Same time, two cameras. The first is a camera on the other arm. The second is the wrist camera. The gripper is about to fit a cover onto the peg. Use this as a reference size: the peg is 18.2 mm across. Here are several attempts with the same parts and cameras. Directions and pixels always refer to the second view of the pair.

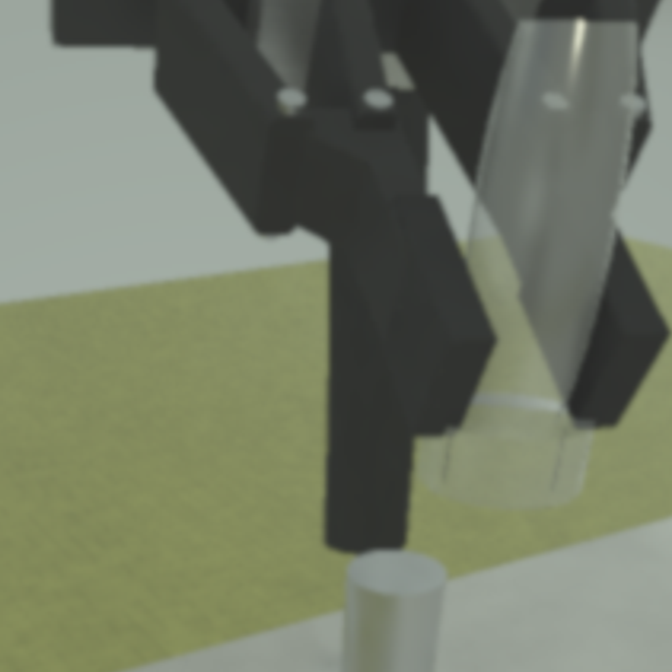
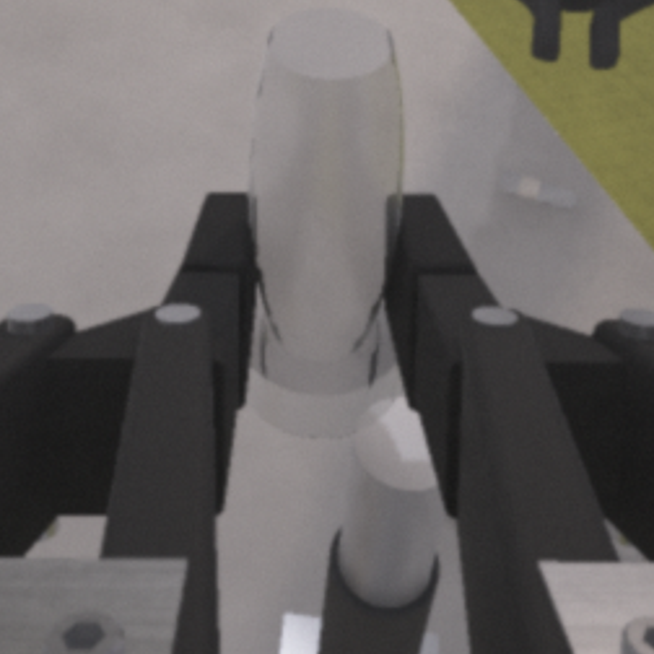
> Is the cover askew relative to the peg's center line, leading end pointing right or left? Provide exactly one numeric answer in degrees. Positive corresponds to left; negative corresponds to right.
-1.8
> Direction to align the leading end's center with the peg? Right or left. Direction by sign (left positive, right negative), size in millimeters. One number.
-16
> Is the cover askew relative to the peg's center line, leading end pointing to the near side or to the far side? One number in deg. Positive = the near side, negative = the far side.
-2.5

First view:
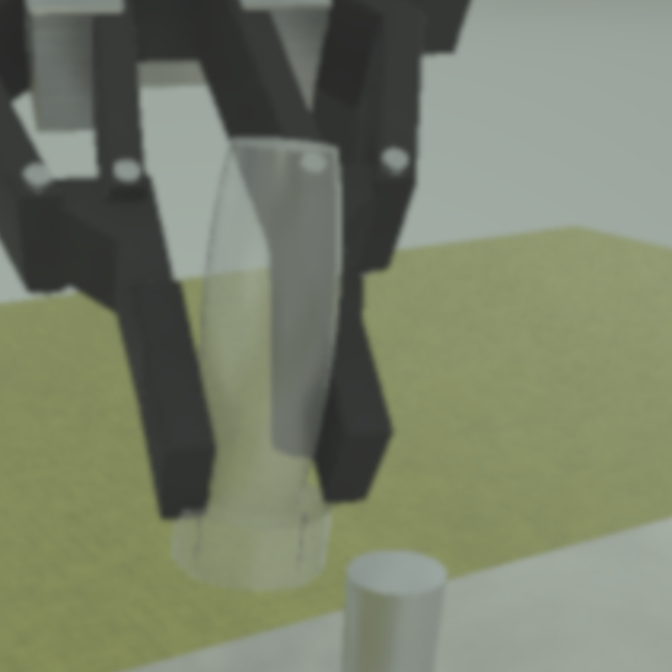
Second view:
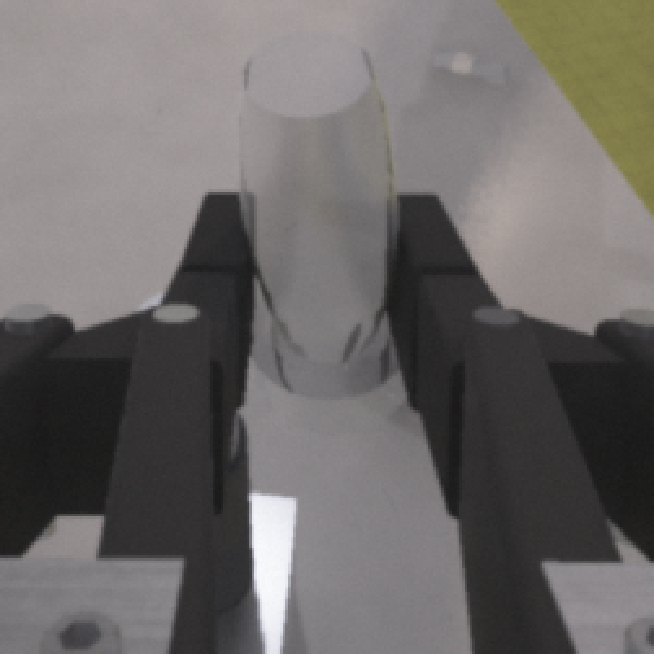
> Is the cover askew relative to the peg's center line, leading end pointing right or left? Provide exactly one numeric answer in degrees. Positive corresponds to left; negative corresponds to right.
-4.8
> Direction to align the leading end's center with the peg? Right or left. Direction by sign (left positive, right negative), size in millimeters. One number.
26
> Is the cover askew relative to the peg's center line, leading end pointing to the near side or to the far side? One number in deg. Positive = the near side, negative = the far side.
-0.2

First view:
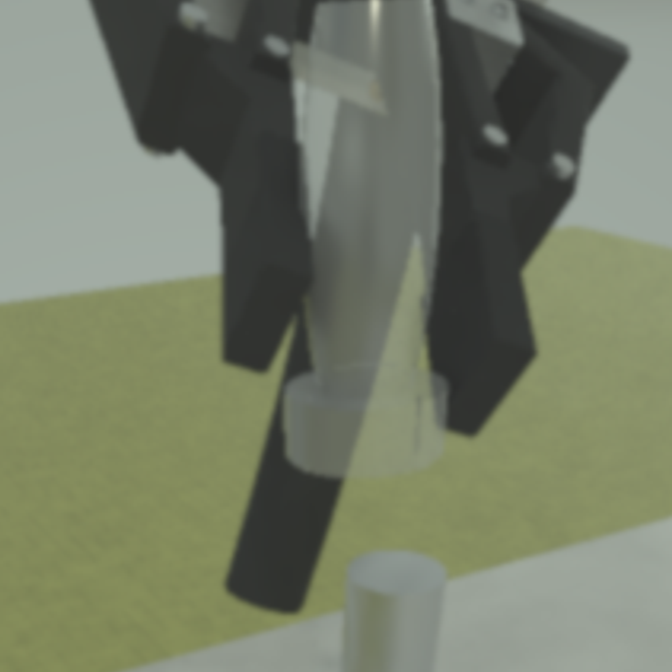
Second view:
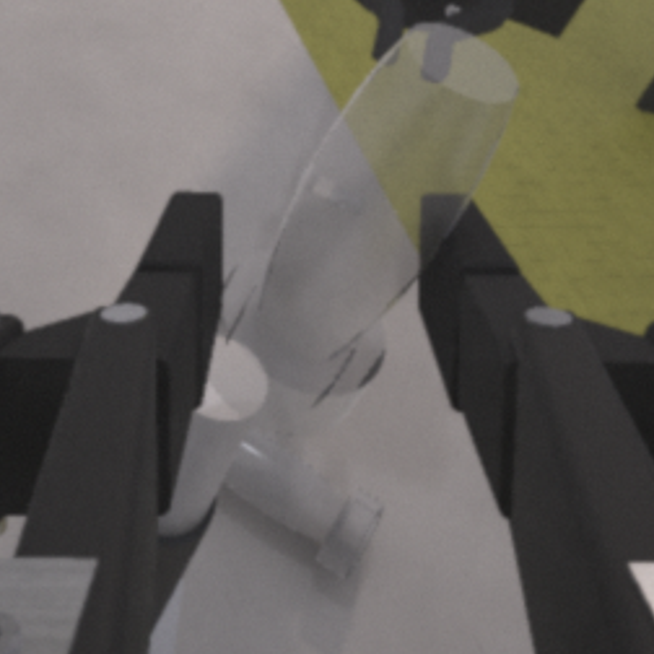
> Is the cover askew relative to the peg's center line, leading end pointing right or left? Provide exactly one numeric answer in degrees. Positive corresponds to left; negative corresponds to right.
2.9
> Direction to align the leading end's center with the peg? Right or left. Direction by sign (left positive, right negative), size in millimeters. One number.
8
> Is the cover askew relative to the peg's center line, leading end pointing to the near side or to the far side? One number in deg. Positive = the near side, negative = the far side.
-1.2

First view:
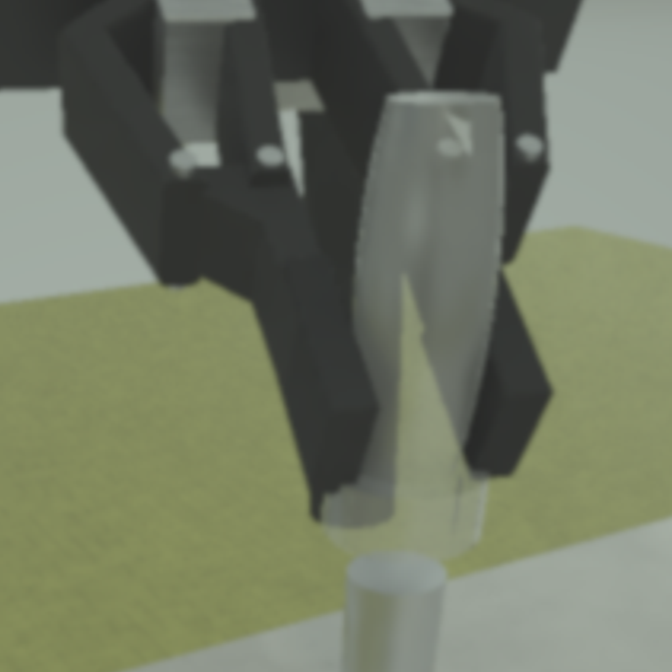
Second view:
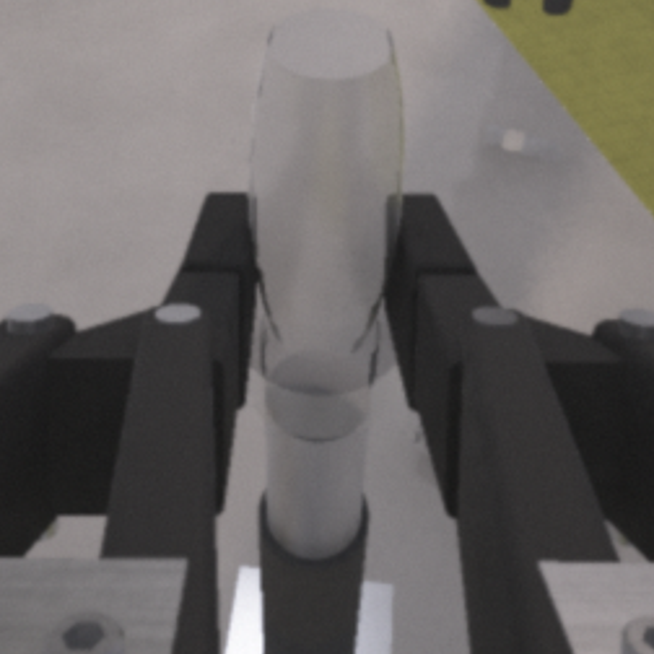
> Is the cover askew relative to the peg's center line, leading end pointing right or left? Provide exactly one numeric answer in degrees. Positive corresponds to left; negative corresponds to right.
0.0
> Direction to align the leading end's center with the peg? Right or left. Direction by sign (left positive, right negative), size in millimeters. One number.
0
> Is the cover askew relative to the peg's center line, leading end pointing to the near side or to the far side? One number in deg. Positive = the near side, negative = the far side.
0.0

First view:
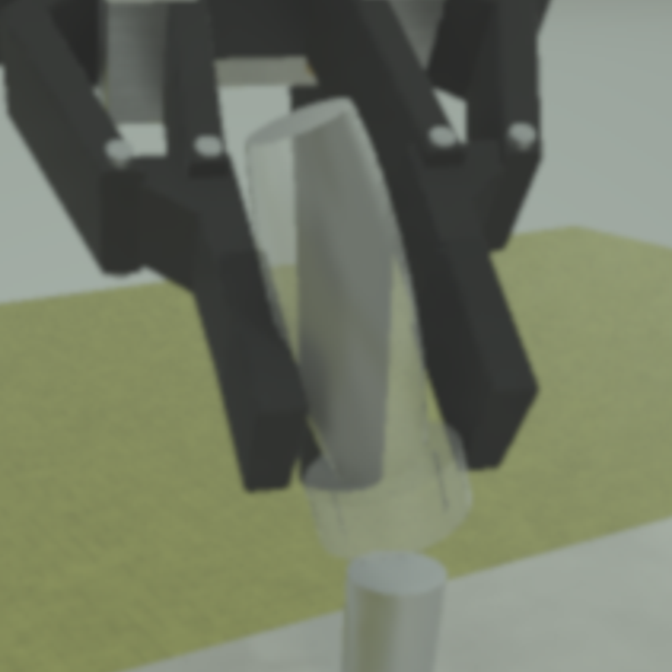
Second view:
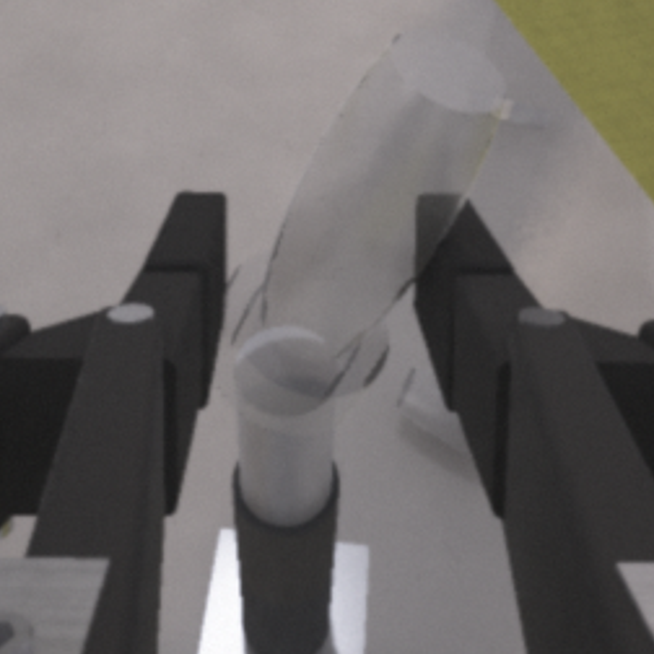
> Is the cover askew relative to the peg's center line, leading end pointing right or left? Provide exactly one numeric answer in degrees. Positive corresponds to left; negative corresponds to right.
18.3
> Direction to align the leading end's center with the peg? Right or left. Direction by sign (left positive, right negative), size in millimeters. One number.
0

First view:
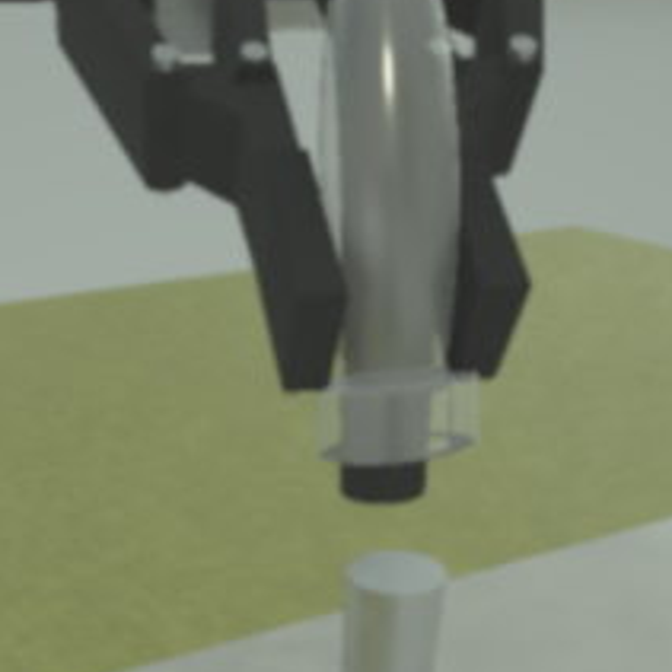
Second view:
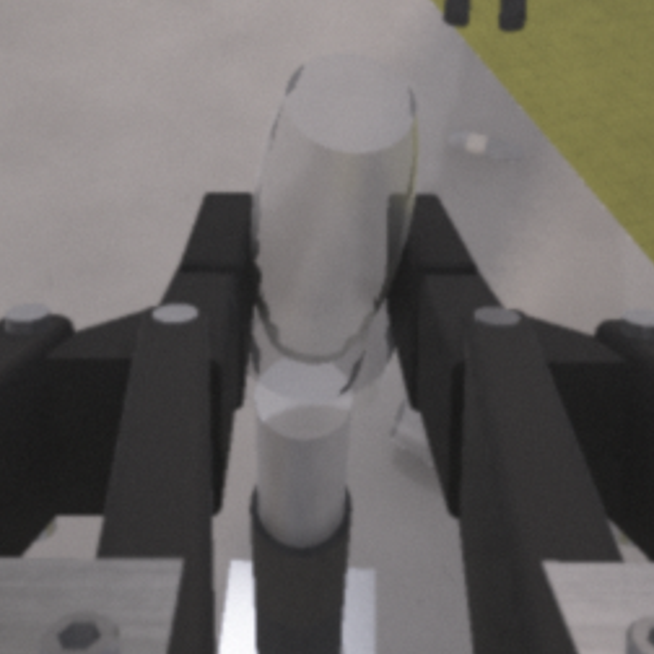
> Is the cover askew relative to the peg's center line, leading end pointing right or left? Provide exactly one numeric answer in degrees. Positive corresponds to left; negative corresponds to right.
4.1
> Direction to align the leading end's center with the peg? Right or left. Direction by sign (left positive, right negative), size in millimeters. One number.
0
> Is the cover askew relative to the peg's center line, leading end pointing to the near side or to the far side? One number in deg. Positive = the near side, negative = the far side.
-10.9
